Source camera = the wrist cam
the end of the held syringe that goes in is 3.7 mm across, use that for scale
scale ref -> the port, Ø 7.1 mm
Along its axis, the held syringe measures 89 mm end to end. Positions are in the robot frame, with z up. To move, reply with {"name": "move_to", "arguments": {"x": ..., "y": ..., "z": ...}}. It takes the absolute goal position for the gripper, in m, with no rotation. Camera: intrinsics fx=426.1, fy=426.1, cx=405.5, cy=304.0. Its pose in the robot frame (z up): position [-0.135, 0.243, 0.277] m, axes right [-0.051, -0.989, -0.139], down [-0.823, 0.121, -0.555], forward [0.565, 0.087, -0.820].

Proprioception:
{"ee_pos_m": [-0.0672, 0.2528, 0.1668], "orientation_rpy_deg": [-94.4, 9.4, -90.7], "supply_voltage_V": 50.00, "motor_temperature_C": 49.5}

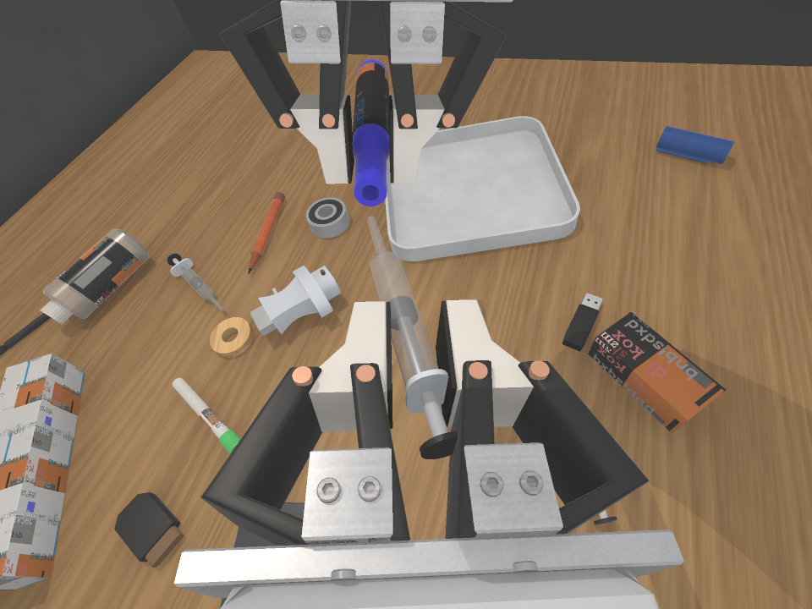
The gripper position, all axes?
[-0.0672, 0.2528, 0.1668]
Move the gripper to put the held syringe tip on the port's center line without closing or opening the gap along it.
{"name": "move_to", "arguments": {"x": -0.0669, "y": 0.2522, "z": 0.1711}}
